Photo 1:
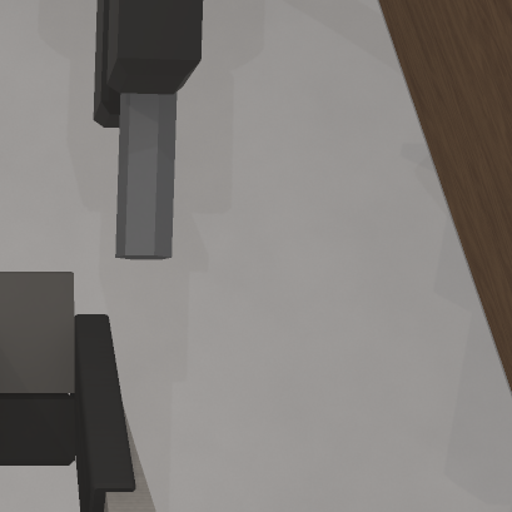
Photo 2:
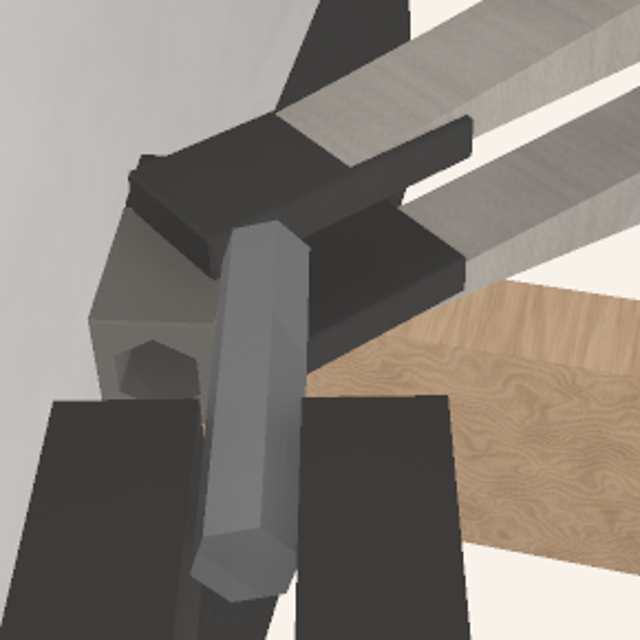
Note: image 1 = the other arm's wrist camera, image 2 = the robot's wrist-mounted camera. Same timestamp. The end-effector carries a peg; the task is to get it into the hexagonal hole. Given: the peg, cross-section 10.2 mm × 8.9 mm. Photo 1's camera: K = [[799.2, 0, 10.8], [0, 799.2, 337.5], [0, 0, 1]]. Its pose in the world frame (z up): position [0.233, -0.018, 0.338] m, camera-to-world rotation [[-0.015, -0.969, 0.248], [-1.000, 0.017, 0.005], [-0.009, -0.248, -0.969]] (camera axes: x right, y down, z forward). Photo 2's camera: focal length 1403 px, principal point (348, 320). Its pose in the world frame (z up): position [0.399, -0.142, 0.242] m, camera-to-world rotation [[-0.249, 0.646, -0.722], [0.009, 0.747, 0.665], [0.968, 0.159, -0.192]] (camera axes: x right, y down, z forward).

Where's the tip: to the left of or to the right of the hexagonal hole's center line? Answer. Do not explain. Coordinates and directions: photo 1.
Right
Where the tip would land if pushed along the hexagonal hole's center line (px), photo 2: (267, 248)

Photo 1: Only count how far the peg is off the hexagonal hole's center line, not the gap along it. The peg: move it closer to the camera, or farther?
Farther

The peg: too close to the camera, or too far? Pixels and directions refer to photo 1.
Too close
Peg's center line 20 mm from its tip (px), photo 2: (258, 372)

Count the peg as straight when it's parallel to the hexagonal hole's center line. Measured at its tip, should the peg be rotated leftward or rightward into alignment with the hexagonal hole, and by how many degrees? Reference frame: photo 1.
Rightward, 2.1°

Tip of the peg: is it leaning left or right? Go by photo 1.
Left.

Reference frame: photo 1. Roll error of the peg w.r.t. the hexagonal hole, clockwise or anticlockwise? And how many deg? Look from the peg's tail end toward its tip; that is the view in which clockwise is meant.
17.7° clockwise
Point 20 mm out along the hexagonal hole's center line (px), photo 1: (28, 178)
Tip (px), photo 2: (265, 255)
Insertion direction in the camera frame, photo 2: [0.07, -0.65, 0.76]
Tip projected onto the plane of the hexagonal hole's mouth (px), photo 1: (143, 265)
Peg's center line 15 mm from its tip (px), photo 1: (145, 174)
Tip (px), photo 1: (143, 257)
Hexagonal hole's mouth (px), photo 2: (157, 375)
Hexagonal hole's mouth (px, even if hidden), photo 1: (28, 277)

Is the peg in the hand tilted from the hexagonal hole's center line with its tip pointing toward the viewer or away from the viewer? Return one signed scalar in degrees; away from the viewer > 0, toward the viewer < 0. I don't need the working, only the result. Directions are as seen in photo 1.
+4.3

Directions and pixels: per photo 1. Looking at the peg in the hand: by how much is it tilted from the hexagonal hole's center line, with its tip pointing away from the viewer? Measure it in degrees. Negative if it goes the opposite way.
+4.3
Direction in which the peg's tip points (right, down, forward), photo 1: [-0.03, 1.00, 0.01]
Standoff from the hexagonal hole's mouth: 1 mm

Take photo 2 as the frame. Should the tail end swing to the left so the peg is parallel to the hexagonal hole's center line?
Yes

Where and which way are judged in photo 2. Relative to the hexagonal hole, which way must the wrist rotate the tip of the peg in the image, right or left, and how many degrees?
Right, 3.9 degrees

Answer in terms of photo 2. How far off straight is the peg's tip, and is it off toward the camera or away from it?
2.8°, away from the camera

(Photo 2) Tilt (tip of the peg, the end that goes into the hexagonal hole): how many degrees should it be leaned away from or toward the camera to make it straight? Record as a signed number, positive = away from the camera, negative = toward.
-2.8°
